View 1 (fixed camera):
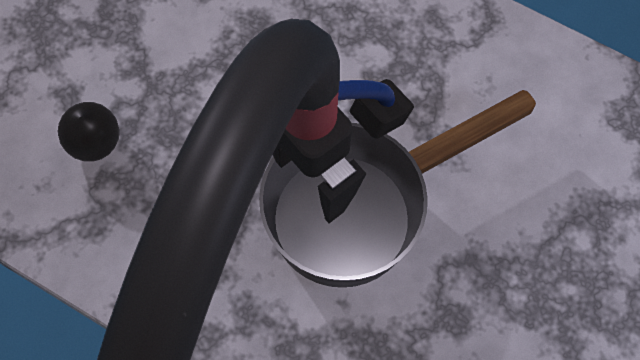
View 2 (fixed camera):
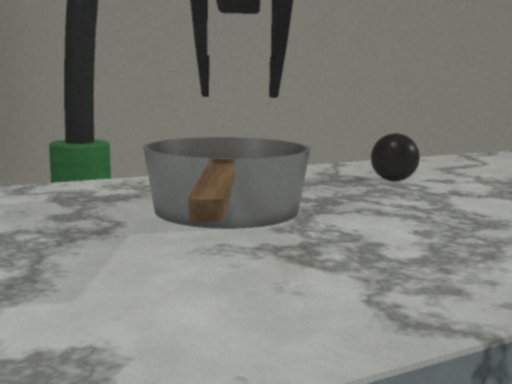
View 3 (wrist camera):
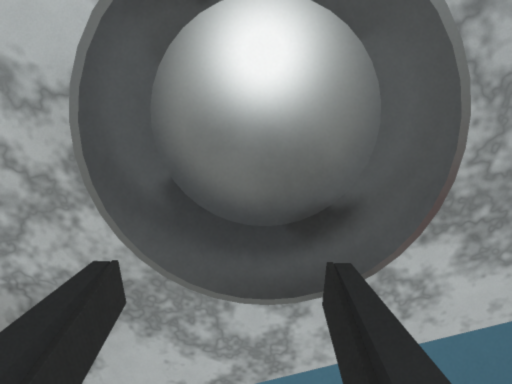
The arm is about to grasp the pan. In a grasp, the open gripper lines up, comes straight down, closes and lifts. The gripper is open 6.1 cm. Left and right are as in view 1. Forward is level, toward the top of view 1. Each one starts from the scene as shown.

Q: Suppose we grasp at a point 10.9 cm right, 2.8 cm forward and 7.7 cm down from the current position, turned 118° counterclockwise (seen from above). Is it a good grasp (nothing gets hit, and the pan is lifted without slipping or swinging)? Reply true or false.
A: false

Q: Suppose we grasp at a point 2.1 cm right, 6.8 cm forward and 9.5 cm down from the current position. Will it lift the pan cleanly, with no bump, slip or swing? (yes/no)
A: no

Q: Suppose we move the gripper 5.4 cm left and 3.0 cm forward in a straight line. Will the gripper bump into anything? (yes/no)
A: no
